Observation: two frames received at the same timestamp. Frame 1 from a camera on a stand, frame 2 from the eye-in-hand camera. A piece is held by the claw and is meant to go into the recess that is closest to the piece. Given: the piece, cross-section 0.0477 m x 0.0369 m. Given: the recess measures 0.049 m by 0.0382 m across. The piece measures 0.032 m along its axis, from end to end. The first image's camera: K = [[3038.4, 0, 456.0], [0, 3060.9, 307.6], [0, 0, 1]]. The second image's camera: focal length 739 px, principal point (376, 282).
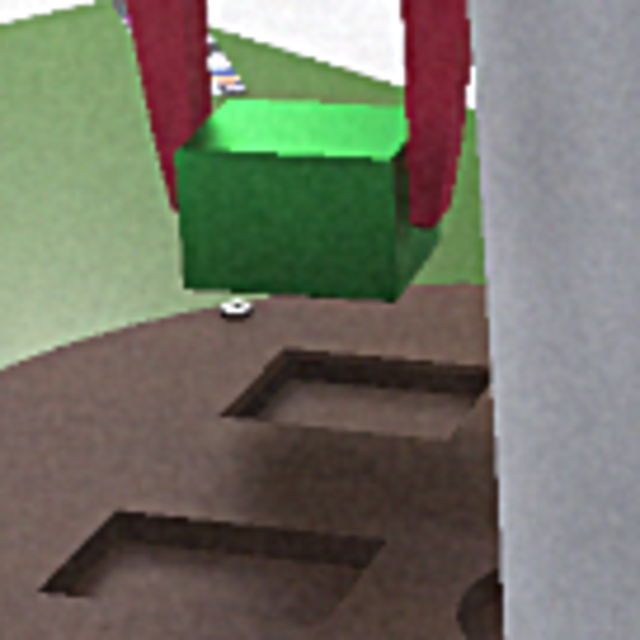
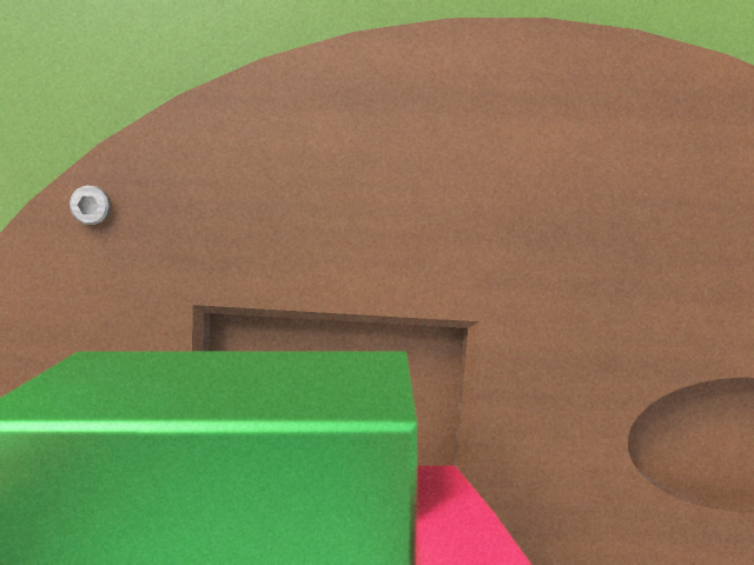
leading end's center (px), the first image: (313, 267)
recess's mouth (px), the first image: (363, 392)
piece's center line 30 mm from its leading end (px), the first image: (307, 136)
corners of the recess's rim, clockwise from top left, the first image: (288, 351), (494, 370), (444, 436), (228, 414)
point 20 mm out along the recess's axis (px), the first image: (360, 306)
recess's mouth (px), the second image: (330, 422)
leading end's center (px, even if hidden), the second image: (246, 470)
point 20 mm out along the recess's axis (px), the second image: (322, 464)
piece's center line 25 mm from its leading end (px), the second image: (208, 556)
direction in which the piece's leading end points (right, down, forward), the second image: [0.00, -0.15, 0.99]
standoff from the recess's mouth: 27.4 mm
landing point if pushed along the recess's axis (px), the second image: (271, 411)
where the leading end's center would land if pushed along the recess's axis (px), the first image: (318, 385)
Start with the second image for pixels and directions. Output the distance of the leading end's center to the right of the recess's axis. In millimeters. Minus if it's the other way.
-11.1
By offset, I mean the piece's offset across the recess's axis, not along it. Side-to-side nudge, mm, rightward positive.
11.1 mm
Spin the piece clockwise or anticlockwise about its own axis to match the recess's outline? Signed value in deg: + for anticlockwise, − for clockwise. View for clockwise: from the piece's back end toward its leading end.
-3.4
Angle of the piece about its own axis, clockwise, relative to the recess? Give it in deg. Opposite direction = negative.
-3.4
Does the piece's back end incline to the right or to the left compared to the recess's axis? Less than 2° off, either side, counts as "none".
none
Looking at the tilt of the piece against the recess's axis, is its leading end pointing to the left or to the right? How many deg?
right, 0.1°
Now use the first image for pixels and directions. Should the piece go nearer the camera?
Yes
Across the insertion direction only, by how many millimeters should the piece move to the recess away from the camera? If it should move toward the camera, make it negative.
-5.2 mm
